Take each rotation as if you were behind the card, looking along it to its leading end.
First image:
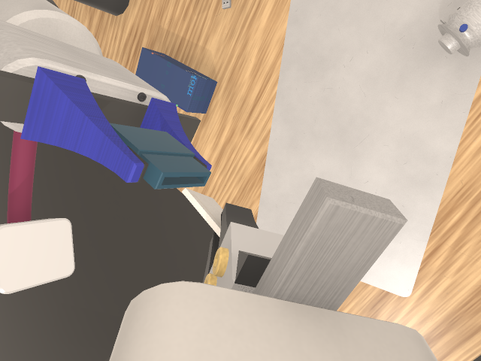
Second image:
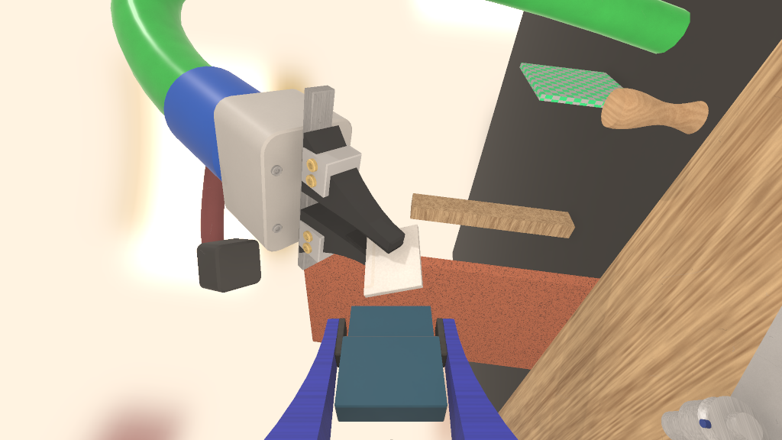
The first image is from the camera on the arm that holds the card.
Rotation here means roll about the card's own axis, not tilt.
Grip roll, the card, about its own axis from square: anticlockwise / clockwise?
clockwise
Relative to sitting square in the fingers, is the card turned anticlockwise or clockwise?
clockwise
